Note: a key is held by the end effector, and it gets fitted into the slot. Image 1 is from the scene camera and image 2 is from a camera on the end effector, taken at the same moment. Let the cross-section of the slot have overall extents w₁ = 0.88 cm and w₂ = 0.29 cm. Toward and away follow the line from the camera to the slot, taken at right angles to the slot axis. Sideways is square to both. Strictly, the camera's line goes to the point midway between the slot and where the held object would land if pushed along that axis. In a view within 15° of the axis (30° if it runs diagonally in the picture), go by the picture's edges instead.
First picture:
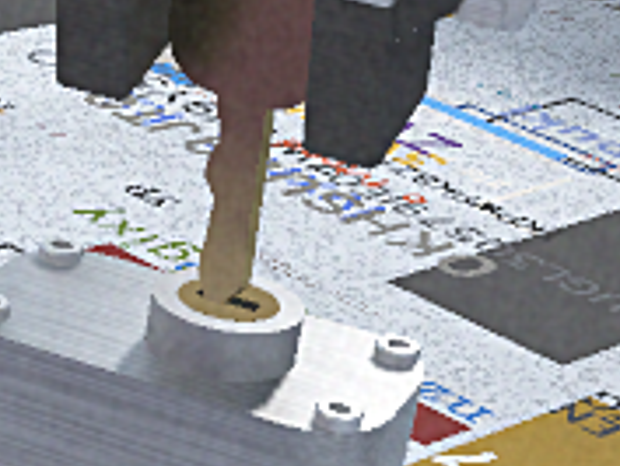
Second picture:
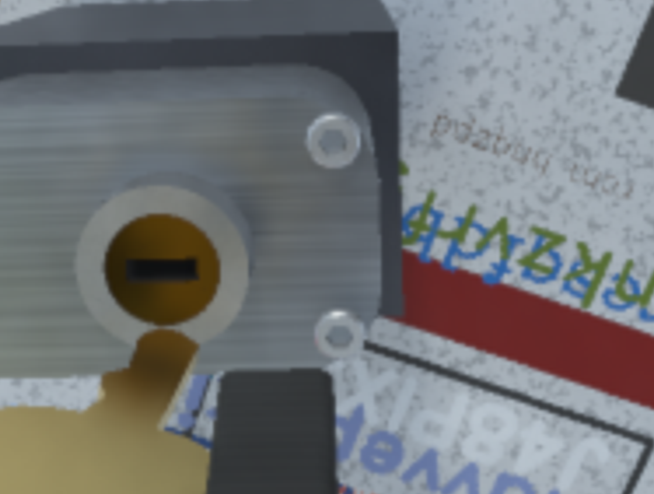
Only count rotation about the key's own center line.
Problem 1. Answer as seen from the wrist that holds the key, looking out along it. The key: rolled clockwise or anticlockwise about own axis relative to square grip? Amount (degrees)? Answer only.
clockwise, 13.1°
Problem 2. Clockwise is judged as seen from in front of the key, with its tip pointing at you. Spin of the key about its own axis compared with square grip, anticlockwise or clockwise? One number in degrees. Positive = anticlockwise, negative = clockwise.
+13.1
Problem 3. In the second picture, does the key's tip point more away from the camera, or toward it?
away
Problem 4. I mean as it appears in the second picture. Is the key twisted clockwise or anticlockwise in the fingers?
clockwise
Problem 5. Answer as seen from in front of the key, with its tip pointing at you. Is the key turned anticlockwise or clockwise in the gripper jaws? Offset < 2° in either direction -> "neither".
anticlockwise
